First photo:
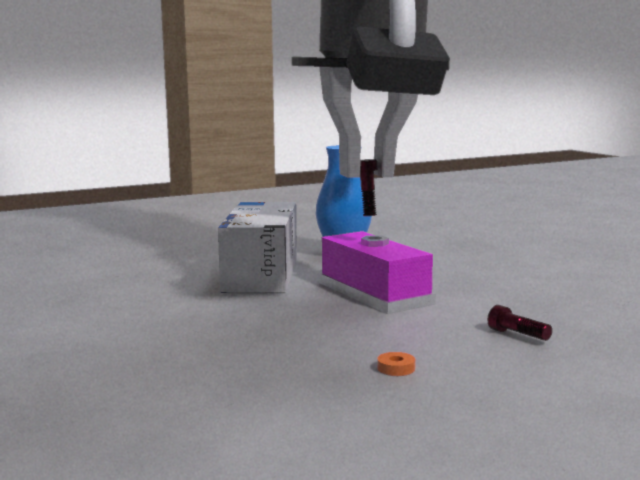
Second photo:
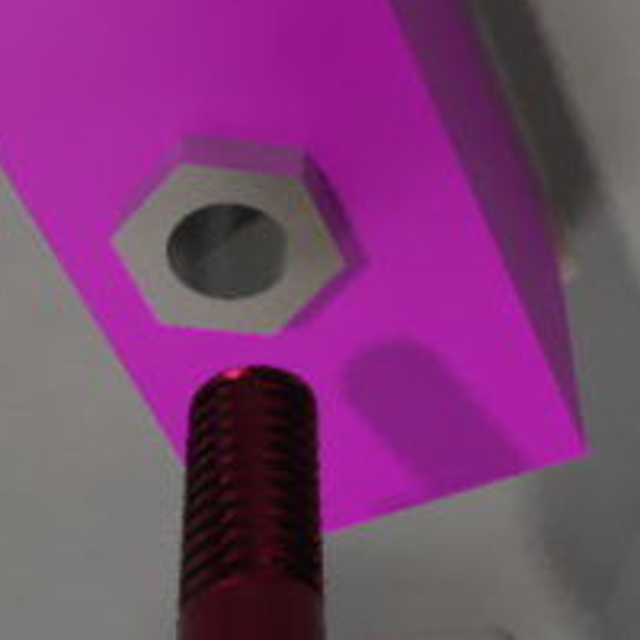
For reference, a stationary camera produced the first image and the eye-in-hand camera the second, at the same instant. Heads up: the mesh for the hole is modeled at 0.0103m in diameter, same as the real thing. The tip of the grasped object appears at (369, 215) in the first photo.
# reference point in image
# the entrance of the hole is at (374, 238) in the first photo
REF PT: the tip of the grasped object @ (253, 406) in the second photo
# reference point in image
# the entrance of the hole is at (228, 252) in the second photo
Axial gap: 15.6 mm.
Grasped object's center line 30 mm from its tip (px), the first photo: (366, 172)
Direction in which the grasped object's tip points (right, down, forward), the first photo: [0.08, 0.98, 0.16]
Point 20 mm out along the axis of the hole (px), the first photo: (375, 209)
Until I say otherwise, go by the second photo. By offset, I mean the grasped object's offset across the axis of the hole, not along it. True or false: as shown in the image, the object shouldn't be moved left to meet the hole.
False
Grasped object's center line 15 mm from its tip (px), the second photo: (251, 580)
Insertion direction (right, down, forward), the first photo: [0.01, 0.97, 0.22]
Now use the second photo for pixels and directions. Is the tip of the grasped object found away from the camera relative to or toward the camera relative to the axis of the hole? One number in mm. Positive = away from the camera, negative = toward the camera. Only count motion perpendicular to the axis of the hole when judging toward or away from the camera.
1.6
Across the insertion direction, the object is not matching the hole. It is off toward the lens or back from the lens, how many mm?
Back from the lens, 1.6 mm.
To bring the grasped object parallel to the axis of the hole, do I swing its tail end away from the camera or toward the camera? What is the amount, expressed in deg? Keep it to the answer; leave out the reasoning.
Toward, 4°
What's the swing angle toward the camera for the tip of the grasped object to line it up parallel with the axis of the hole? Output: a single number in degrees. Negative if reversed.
-4
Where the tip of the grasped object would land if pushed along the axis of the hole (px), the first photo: (369, 237)
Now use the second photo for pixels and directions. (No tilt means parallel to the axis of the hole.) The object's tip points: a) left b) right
a
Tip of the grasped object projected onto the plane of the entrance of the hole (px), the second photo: (266, 270)
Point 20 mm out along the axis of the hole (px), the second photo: (204, 431)
